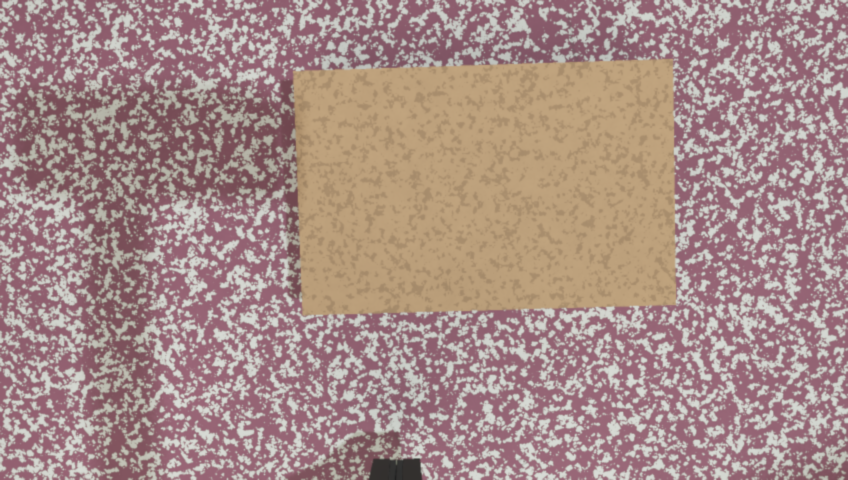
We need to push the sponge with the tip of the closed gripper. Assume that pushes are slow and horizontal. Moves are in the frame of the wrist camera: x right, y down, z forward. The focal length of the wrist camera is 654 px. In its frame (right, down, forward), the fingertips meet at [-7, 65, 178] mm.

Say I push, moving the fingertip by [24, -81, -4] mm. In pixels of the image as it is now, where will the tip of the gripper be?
[487, 182]

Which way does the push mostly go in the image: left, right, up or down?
up

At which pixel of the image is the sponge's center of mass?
[481, 190]

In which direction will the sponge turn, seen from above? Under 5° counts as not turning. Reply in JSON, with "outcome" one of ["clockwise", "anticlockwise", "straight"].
{"outcome": "straight"}
